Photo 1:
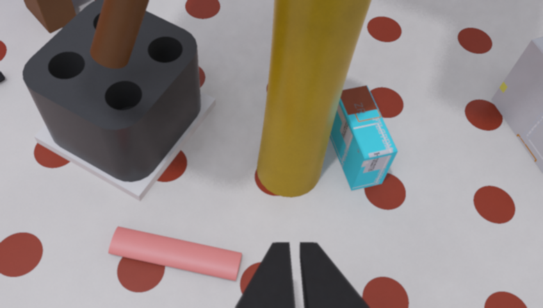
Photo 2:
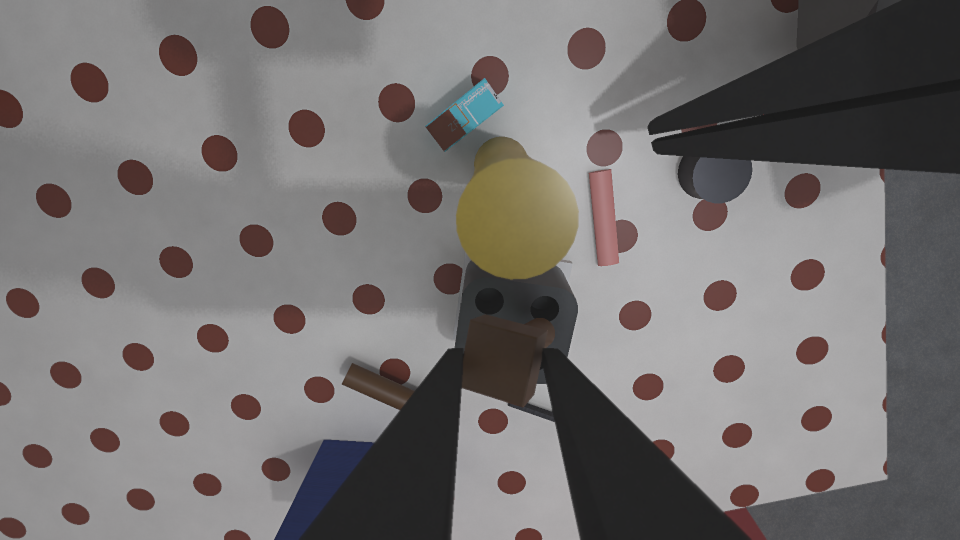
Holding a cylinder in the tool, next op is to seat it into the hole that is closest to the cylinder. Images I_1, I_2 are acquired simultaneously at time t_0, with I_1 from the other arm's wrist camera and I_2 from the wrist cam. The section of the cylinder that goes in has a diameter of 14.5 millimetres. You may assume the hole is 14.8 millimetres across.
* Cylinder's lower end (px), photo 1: (109, 55)
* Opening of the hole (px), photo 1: (123, 95)
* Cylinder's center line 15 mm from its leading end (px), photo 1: (119, 24)
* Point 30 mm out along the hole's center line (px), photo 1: (110, 44)
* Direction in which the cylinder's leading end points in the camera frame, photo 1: [-0.42, 0.64, 0.64]
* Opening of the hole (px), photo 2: (544, 309)
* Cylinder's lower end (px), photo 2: (540, 332)
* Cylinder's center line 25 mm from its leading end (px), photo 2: (527, 341)
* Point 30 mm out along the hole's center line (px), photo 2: (552, 334)
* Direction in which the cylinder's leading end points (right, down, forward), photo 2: [0.33, -0.04, 0.94]
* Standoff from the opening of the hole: 17.4 mm
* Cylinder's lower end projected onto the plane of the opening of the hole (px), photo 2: (536, 318)
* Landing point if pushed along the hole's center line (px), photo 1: (117, 84)
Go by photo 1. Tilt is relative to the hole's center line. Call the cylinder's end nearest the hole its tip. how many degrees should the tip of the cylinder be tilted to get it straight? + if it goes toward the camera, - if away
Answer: -5°
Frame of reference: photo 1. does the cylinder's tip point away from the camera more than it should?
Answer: no
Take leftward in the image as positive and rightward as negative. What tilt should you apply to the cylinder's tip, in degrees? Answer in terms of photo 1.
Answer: -24°
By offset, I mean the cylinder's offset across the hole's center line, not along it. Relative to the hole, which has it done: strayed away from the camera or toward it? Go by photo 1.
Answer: away
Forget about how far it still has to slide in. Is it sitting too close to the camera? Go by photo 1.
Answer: No
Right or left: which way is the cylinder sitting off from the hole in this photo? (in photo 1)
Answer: left
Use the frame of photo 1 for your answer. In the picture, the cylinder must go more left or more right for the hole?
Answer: More right
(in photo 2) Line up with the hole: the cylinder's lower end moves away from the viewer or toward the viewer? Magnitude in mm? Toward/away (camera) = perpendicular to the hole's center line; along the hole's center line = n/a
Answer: Toward, 3.7 mm
